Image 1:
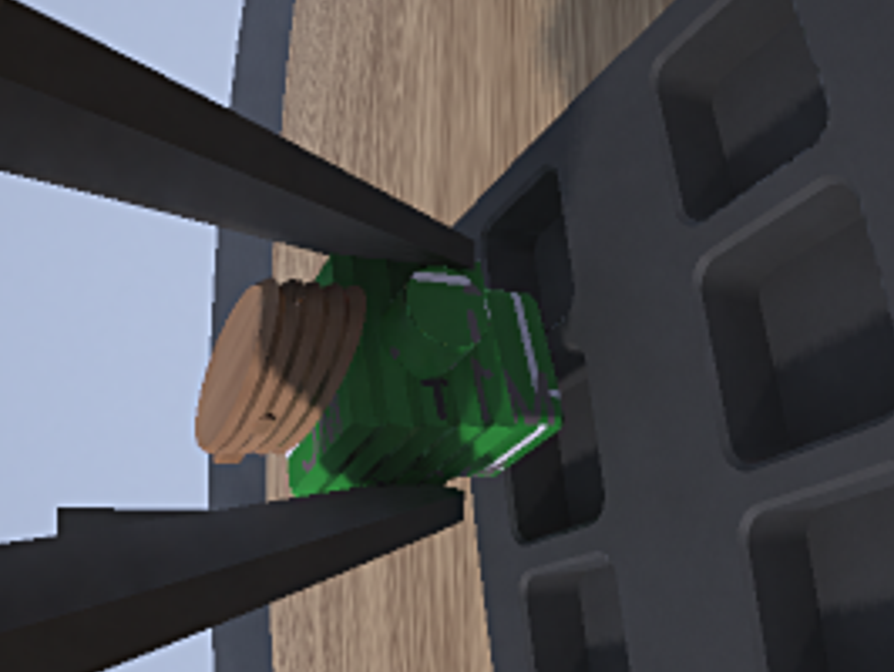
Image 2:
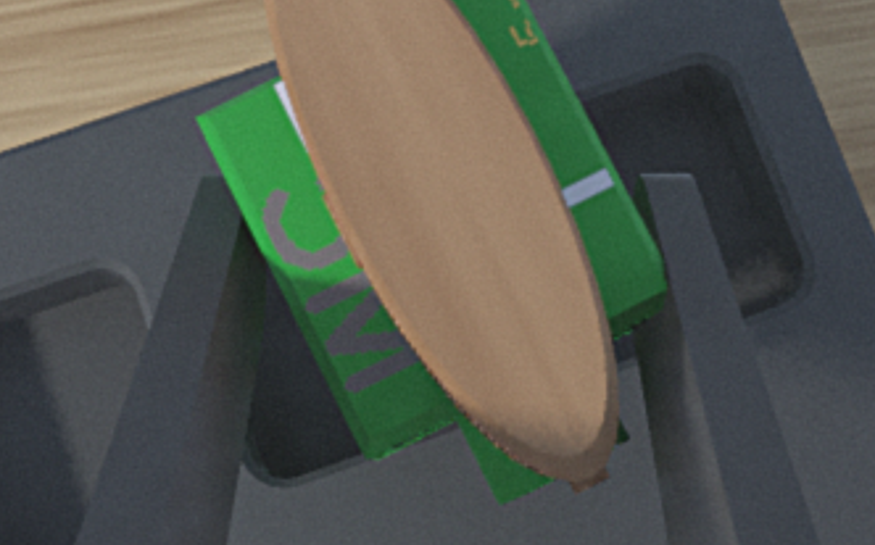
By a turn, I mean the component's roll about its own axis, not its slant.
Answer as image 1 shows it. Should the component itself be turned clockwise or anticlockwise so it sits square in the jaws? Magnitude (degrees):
27° clockwise
